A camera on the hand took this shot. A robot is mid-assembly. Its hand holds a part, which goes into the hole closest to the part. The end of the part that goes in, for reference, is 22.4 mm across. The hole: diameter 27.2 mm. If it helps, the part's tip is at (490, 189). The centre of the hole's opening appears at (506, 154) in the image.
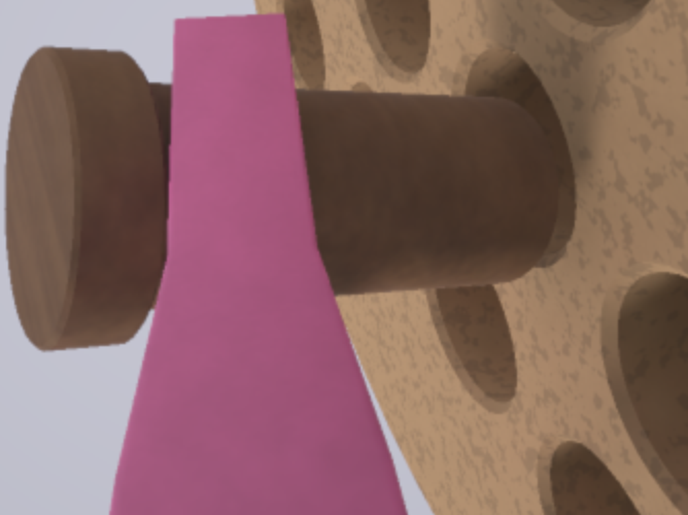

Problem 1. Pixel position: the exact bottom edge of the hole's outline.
(538, 257)

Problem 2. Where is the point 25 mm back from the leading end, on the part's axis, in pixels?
(310, 192)

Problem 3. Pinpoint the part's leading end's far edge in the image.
(434, 199)

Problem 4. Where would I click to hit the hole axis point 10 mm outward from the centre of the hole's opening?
(435, 173)

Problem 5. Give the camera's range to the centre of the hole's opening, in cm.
12.2 cm

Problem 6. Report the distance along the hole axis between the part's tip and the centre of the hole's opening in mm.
5.8 mm

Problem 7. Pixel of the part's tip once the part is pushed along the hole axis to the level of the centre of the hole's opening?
(532, 177)

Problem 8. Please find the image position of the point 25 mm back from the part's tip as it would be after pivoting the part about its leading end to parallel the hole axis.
(296, 244)

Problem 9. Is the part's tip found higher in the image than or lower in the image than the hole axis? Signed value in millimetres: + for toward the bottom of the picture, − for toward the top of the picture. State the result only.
3.7

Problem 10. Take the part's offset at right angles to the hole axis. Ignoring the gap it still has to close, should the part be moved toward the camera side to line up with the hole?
No

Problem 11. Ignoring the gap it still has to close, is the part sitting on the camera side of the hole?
Yes

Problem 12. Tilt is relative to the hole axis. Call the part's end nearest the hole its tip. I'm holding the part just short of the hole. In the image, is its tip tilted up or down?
Down

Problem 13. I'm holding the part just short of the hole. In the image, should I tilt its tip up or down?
Up

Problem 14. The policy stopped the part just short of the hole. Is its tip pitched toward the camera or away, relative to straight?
Its tip is pitched away from the camera.

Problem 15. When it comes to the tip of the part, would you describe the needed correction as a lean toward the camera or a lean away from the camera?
Toward
